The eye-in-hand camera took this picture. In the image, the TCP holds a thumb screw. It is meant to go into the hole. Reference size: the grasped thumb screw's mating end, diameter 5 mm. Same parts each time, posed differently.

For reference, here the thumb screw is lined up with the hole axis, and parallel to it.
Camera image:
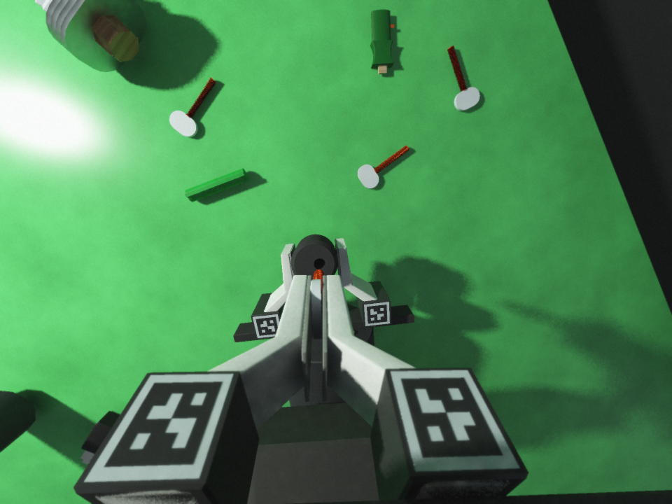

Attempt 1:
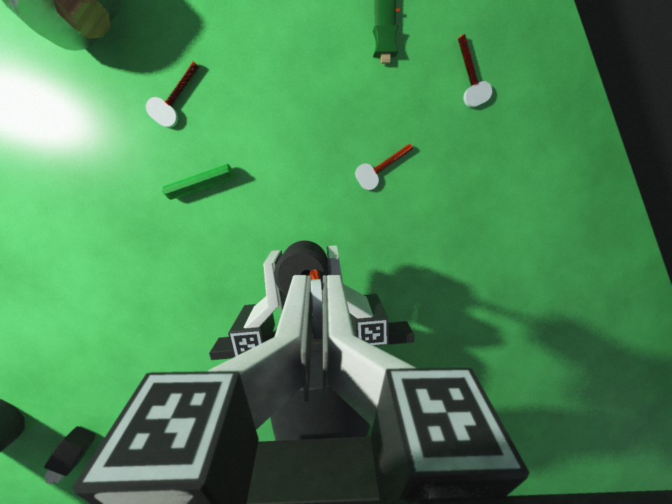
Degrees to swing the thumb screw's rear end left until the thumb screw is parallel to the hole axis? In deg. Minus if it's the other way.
3

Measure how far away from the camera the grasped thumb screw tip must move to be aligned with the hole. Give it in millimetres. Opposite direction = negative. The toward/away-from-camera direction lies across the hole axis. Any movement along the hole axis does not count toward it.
2

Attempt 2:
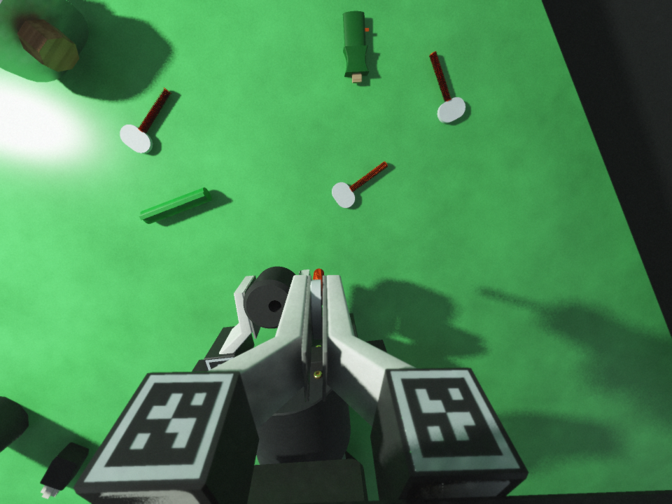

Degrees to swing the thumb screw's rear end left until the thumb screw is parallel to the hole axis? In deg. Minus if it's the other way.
0

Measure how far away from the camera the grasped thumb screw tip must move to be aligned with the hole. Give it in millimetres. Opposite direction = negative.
22

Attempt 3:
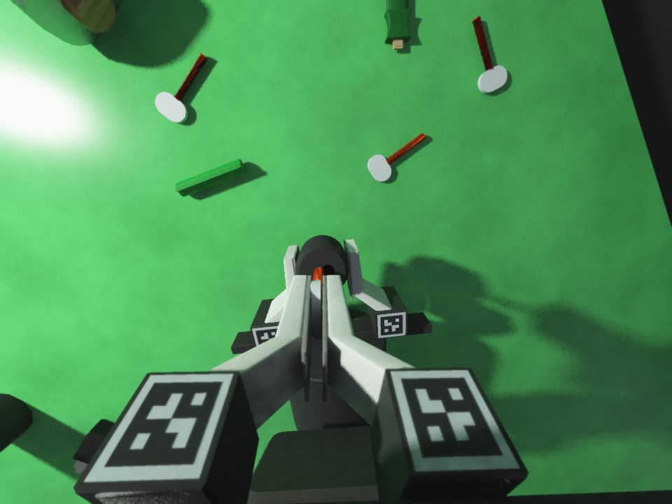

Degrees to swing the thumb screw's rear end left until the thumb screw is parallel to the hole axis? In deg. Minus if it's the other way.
0

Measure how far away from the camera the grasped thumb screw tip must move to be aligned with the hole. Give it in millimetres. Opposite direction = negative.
0

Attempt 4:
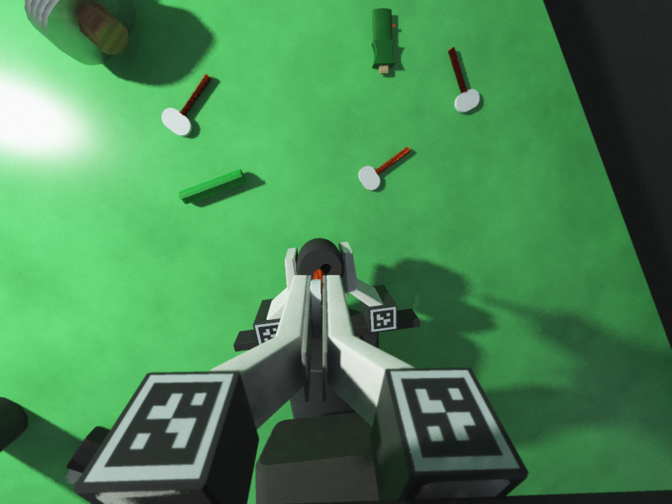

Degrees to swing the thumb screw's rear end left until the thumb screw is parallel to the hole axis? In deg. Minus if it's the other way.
-2

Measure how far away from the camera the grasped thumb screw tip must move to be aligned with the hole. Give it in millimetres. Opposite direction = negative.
2

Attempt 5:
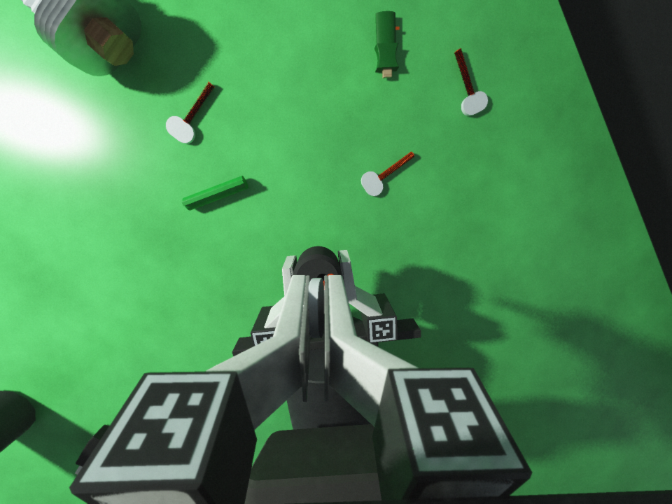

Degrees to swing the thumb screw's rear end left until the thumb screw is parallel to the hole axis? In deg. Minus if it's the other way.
-9

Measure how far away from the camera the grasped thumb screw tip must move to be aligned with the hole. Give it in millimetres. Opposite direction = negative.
4

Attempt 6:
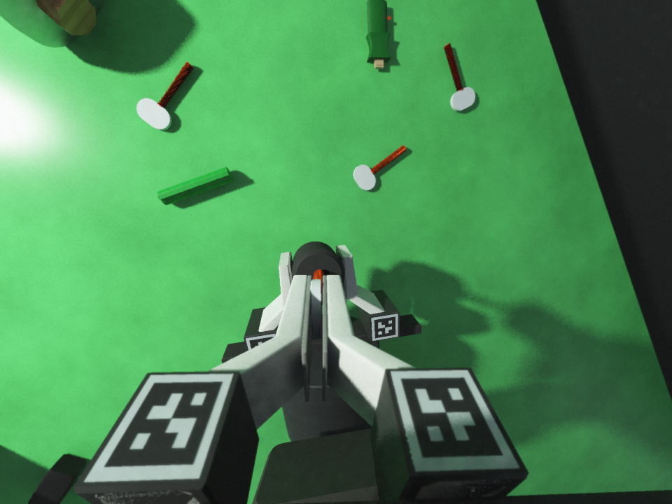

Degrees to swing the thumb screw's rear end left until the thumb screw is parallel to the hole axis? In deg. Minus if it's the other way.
-6

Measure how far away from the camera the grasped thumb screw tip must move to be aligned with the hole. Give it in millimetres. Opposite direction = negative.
2

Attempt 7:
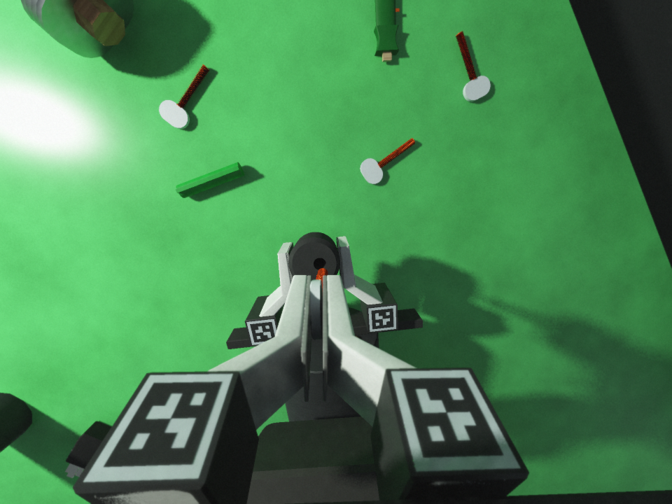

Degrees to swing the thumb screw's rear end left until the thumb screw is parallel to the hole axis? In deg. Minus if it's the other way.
-3

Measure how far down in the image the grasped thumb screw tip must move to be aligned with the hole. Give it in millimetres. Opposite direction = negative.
-3
